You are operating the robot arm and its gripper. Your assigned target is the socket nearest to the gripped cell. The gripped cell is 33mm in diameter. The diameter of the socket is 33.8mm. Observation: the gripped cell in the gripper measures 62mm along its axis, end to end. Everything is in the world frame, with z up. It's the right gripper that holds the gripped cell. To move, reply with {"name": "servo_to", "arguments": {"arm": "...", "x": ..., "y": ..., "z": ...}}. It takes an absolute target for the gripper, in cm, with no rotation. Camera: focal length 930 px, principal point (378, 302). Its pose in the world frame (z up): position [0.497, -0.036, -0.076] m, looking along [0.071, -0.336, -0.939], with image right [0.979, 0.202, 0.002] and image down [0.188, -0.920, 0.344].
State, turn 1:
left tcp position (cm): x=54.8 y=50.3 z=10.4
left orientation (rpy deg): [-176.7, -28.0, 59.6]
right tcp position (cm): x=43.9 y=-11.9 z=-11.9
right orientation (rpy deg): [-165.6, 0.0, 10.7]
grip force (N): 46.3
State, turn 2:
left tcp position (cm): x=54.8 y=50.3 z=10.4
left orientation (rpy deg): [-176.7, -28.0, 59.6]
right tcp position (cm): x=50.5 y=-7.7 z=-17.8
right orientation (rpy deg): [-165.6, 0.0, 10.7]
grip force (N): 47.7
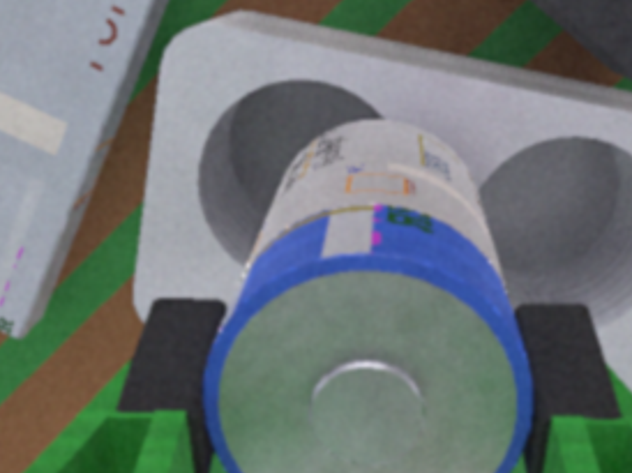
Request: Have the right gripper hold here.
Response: {"name": "servo_to", "arguments": {"arm": "right", "x": 50.5, "y": -7.7, "z": -17.8}}
